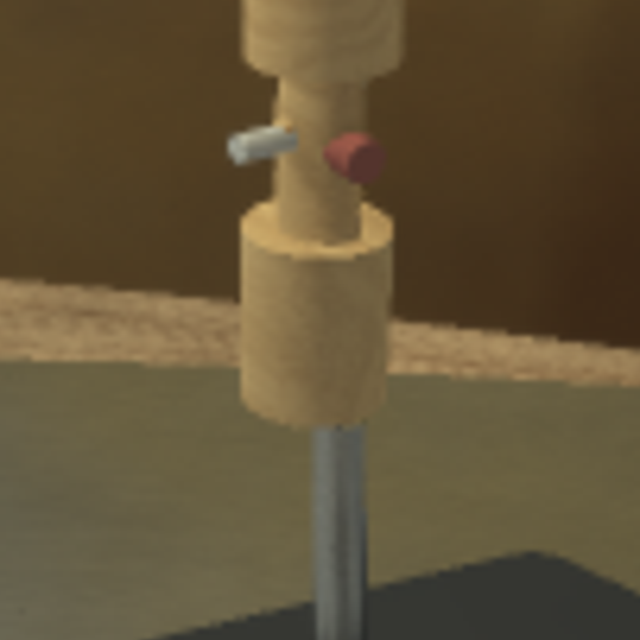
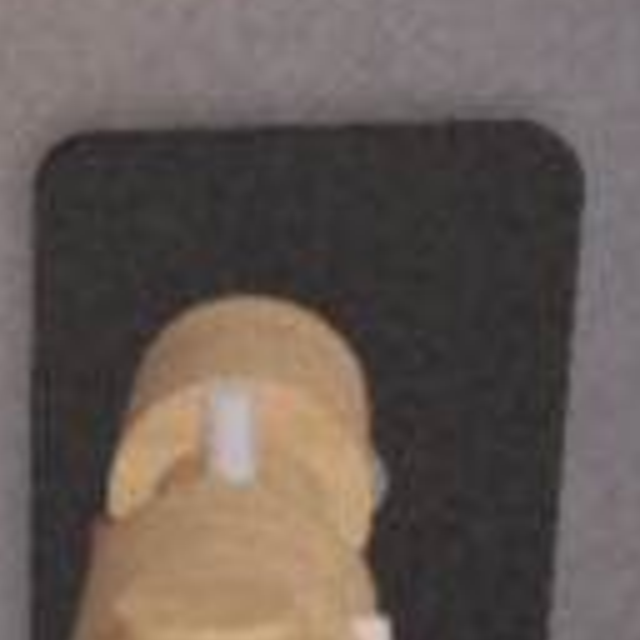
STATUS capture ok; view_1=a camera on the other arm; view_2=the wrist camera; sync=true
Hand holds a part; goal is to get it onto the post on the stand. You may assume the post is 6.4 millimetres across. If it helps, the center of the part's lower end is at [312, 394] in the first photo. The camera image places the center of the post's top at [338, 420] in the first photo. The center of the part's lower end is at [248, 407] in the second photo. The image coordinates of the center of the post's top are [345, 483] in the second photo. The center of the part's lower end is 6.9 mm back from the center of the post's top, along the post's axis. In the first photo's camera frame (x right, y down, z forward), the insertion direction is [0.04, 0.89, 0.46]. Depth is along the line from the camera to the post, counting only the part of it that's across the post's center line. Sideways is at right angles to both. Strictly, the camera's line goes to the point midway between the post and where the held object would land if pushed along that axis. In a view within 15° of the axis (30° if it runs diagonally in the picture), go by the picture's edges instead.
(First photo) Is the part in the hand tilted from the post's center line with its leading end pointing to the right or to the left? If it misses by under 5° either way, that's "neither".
neither
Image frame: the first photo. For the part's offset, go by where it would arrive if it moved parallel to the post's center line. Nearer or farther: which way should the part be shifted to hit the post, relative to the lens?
Farther
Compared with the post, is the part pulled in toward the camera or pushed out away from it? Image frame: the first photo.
Pulled in
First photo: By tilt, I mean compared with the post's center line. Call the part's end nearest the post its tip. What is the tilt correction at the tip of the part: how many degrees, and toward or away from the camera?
12° toward the camera
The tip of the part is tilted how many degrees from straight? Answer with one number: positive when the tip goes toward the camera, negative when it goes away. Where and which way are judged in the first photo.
-12°
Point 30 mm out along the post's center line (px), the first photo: [335, 175]
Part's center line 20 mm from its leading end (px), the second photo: [239, 496]
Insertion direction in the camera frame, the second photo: [-0.02, -0.34, 0.94]
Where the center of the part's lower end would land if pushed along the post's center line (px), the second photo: [232, 373]
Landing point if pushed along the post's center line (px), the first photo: [313, 451]
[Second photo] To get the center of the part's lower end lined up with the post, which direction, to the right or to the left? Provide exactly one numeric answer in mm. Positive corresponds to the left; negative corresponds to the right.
-3.8
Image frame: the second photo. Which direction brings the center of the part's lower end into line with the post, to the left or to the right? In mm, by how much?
3.8 mm right
